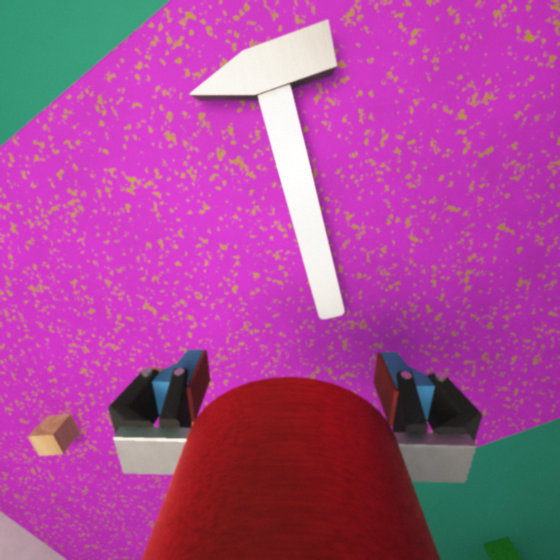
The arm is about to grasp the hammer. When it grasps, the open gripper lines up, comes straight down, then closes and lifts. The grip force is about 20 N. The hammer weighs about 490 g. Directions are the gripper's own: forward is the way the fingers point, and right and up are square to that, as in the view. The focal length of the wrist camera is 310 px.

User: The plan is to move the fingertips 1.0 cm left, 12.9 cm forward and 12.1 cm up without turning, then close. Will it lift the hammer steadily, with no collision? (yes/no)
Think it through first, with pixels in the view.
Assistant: Open fingertips: (222, 131) and (336, 130)
Their height above the table: 1.1 cm
Way in: clear.
The fingers overlap it by 0.9 cm from their tips.
Width at the pads: 2.8 cm
Once gripped, the pads press on it head-on.
Weight: about 490 g
Center of mass: (277, 88), 2.8 cm horizontally from the middle of where it's gripped
The pads can hold that.
Answer: yes

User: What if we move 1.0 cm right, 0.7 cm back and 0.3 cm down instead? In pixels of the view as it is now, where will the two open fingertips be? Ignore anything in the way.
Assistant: (226, 378) and (398, 381)

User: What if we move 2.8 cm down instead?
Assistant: (213, 406) and (369, 409)

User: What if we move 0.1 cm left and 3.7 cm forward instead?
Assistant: (222, 328) and (359, 329)

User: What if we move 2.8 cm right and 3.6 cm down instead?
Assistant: (262, 417) and (417, 421)
